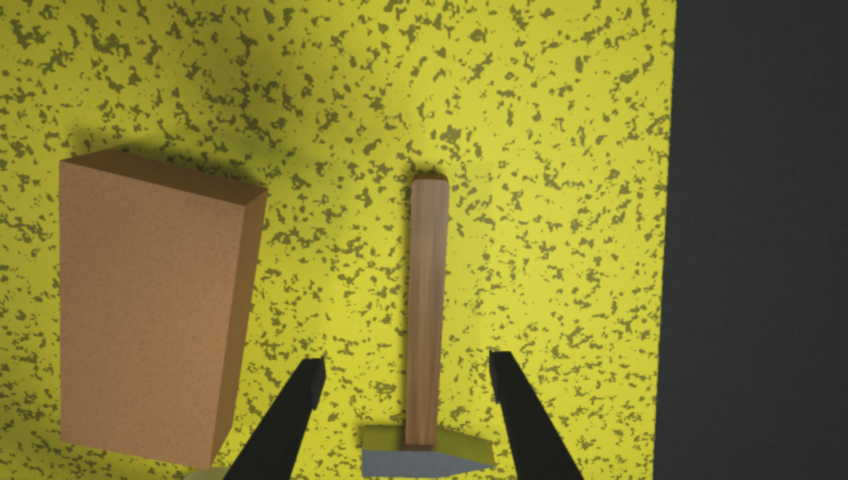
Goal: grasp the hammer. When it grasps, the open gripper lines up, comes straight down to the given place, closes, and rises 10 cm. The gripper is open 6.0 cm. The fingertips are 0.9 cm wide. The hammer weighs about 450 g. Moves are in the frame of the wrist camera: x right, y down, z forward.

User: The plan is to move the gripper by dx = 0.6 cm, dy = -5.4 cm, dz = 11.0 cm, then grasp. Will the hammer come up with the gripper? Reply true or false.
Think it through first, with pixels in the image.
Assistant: Open fingertips: [374, 228] and [473, 224]
Their height above the table: 2.3 cm
Way in: clear.
Between the pads: nothing. They close 0.4 cm short of it.
Answer: false

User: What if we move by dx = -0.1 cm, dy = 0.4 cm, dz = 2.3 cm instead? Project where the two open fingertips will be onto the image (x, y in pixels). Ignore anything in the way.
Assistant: [335, 359] and [479, 353]

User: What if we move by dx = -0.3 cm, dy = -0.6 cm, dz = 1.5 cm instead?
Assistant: [325, 340] and [475, 334]

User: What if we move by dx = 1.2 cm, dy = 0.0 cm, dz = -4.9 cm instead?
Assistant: [329, 417] and [560, 409]

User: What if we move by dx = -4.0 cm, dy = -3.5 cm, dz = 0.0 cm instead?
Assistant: [217, 269] and [380, 263]

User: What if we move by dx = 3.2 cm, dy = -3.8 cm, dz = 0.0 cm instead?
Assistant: [413, 262] and [577, 256]

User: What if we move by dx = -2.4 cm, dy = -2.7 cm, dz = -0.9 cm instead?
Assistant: [249, 295] and [422, 288]

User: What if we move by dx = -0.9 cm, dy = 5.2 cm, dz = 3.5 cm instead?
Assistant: [321, 462] and [456, 458]
